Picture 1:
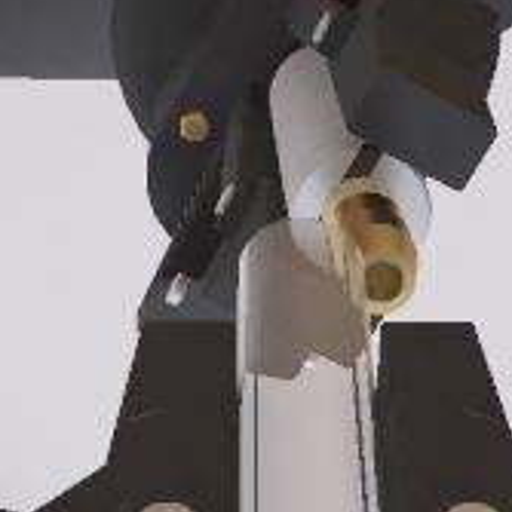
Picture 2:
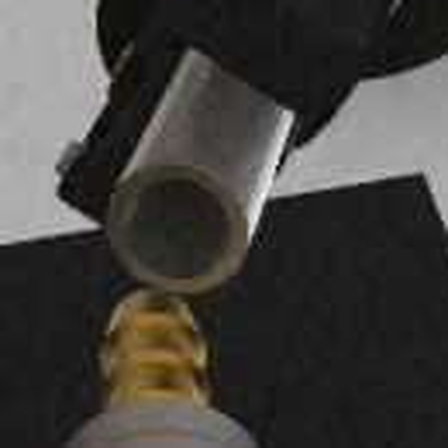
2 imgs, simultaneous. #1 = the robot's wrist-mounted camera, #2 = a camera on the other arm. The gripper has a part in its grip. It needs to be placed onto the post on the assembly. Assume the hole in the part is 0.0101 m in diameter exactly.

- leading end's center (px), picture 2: (176, 229)
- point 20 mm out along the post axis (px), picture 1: (403, 354)
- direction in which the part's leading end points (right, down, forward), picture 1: [-0.02, -0.63, 0.78]
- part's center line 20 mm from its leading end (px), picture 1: (306, 384)
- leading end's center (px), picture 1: (301, 268)
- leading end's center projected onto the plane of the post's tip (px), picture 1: (300, 262)
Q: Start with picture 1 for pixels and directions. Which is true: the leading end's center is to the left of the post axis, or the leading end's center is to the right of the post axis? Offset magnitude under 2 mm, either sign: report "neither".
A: left
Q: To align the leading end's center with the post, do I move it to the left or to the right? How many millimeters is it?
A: 8.1 mm right
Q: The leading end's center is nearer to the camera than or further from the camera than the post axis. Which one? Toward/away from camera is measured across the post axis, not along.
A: nearer
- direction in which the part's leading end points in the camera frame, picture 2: [-0.20, 0.55, -0.81]
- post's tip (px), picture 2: (151, 323)
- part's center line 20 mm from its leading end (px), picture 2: (213, 144)
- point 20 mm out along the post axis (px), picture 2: (145, 213)
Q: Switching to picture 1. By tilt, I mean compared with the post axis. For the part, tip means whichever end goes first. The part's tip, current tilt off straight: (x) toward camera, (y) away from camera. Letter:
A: x
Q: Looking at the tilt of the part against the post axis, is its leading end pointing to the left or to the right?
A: right
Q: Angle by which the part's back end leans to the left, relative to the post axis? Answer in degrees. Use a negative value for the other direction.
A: 5
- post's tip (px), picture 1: (381, 282)
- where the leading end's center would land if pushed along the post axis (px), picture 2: (177, 241)
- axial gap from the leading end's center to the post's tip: 2.0 mm
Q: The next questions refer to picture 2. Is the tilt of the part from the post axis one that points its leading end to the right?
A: no
